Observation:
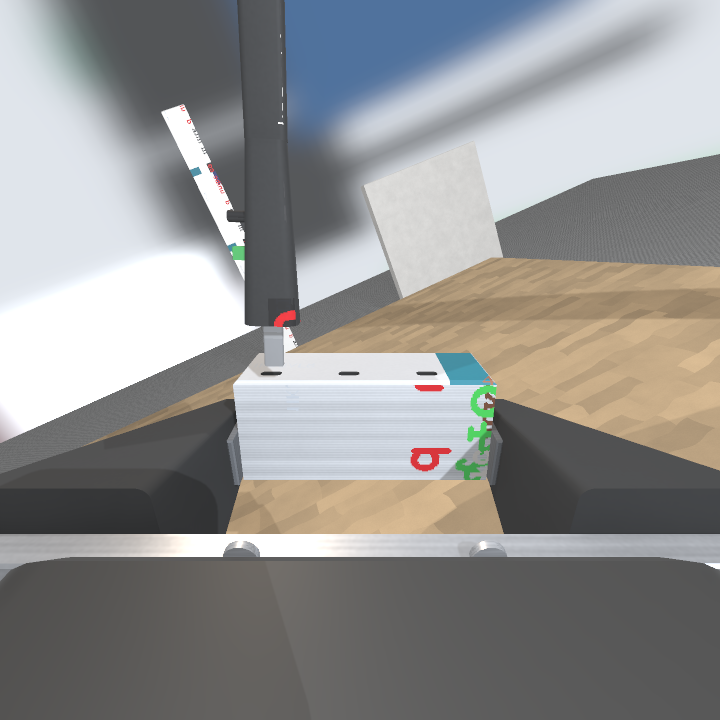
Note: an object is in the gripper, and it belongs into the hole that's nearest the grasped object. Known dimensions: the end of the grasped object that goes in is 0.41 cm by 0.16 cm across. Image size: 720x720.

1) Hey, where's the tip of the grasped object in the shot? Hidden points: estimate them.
[274, 365]

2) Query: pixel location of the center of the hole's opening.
[271, 373]

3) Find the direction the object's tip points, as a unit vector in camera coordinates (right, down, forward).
[-0.04, 0.95, 0.31]

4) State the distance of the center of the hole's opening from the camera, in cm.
9.6 cm

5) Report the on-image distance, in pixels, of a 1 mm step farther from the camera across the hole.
1.5

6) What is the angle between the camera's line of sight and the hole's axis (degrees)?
70°

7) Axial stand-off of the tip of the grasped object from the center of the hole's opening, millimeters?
4 mm

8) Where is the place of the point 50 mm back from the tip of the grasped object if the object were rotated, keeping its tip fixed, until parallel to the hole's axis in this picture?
[254, 101]

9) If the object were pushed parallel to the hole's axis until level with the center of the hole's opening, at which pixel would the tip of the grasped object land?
[275, 382]

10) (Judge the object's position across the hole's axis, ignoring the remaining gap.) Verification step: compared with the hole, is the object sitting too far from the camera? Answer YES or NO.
NO

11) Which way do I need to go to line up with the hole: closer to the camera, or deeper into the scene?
Deeper into the scene.

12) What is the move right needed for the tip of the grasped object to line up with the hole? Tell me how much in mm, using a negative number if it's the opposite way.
-1

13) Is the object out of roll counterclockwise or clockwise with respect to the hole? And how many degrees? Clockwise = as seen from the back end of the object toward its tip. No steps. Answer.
counterclockwise, 3°

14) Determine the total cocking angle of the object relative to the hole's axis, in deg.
2°
